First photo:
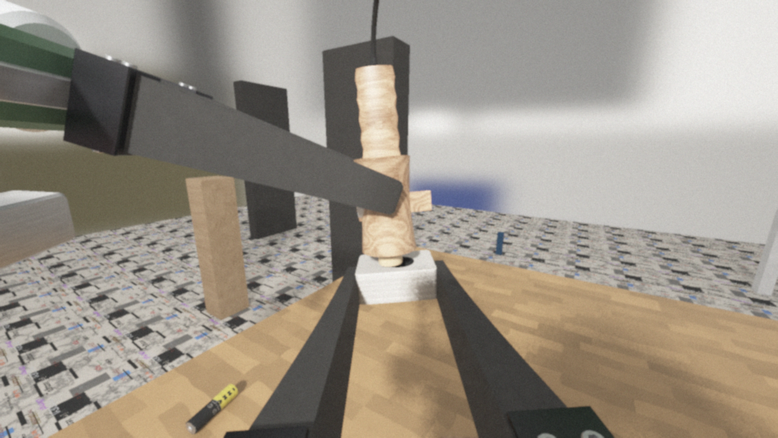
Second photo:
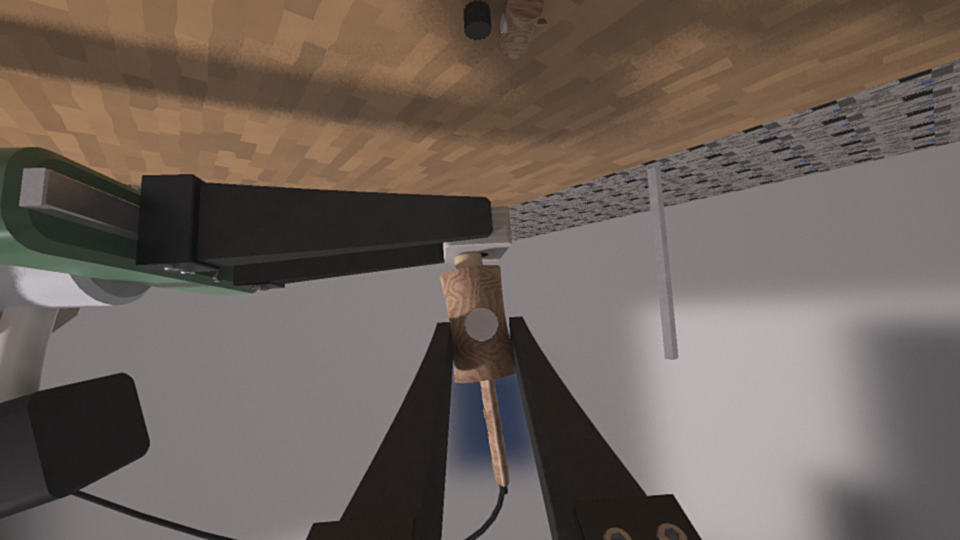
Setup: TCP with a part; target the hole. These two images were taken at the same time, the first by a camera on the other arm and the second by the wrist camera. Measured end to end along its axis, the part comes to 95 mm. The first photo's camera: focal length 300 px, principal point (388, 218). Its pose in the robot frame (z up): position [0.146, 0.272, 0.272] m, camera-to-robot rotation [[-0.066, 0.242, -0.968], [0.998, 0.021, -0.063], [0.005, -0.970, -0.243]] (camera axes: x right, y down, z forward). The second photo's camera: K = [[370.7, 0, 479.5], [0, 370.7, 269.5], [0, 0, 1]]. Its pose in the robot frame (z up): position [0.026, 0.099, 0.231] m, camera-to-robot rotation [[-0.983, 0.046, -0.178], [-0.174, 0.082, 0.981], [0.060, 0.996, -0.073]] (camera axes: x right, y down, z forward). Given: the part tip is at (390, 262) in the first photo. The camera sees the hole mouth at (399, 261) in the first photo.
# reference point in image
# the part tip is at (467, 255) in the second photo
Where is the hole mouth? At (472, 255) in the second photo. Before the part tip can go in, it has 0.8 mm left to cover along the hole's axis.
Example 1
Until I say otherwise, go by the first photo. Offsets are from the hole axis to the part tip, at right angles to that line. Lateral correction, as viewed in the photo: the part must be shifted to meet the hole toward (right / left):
Right
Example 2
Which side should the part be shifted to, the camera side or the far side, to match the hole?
The far side, 3 mm.
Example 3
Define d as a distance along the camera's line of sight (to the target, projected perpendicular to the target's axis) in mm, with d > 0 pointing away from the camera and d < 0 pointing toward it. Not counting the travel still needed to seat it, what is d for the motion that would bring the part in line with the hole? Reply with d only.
3
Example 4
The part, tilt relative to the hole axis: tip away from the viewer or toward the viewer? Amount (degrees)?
toward, 5°
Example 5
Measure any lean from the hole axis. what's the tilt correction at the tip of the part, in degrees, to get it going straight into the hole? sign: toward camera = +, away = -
-5°
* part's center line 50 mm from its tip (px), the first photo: (382, 164)
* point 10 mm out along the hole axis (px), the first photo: (398, 243)
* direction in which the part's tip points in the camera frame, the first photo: [0.08, 0.98, 0.16]
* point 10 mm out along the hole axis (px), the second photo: (473, 277)
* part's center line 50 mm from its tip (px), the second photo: (485, 367)
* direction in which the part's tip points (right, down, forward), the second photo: [-0.16, -0.98, 0.15]
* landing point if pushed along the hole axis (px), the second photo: (467, 254)
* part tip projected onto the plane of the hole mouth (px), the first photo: (390, 264)
